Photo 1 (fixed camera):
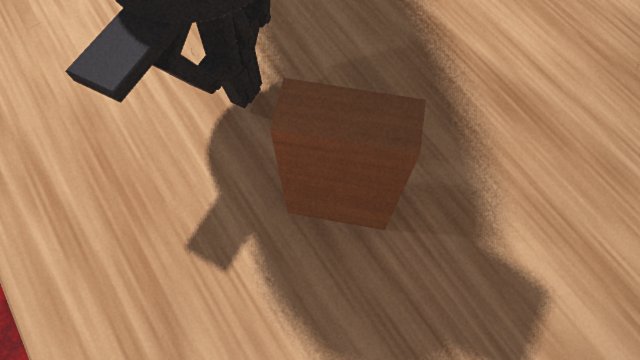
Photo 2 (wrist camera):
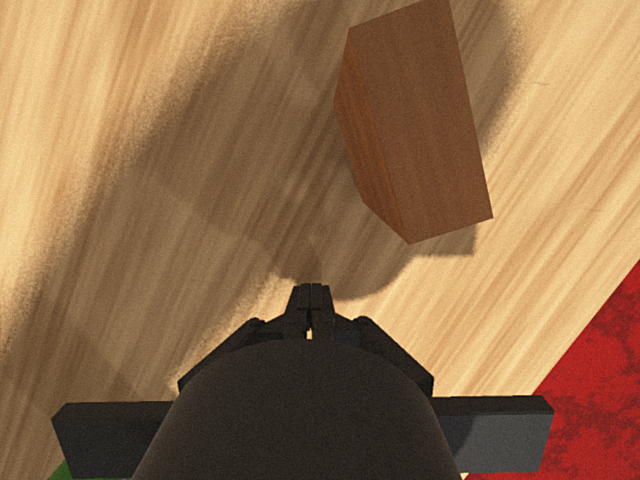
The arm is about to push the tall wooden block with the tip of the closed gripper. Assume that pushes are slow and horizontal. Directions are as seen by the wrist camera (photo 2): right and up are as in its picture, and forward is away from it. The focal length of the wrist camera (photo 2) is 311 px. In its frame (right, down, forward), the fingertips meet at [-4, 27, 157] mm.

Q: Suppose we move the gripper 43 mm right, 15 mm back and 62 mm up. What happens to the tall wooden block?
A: It slides, and turns counterclockwise by about 35° (seen from above).
